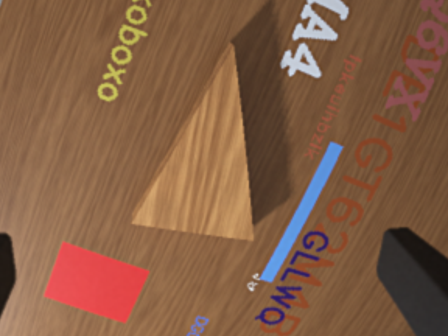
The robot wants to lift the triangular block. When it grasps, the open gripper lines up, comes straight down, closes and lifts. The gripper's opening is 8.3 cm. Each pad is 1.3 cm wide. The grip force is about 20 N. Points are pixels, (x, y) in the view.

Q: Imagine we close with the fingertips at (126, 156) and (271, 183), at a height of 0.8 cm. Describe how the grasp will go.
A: It's held firmly, and lifts cleanly.
